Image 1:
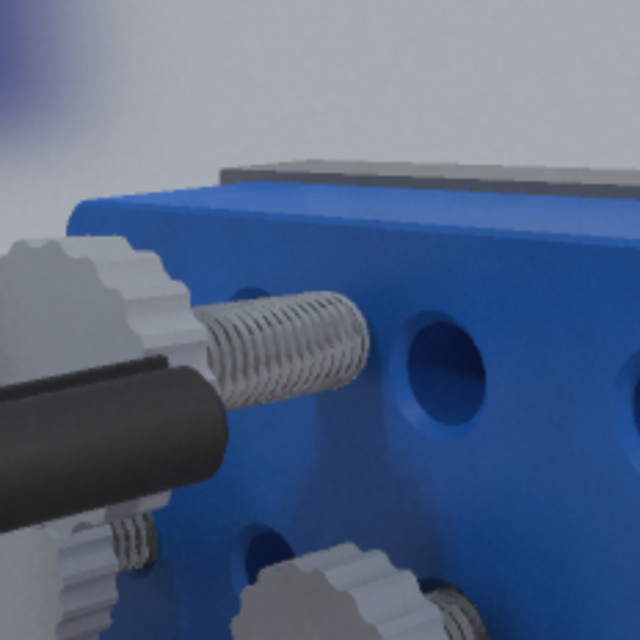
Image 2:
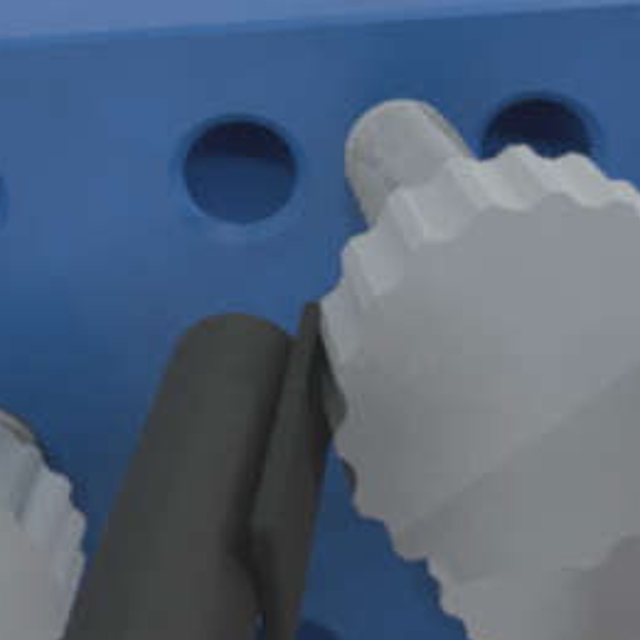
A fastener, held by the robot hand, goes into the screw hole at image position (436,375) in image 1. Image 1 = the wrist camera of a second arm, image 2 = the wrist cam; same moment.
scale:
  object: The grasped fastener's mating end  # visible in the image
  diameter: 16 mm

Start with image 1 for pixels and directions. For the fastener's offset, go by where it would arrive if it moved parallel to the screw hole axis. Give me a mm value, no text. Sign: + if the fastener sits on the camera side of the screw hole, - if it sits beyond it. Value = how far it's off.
-17.9
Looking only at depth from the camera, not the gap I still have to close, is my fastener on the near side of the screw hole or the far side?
It's on the far side.
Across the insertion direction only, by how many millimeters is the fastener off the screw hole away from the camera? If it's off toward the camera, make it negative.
+17.9 mm
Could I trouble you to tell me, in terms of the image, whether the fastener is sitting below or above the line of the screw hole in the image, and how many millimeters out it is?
Above, 9.0 mm
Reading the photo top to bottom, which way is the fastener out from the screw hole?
Toward the top
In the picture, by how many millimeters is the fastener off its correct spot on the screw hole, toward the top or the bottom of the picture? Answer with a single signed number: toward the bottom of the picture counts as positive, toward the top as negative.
-9.0 mm
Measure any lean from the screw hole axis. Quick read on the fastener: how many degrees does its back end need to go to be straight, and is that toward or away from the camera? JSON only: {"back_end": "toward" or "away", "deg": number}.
{"back_end": "away", "deg": 11.9}
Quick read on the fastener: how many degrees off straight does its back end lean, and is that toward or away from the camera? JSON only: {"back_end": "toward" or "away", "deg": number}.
{"back_end": "toward", "deg": 11.9}
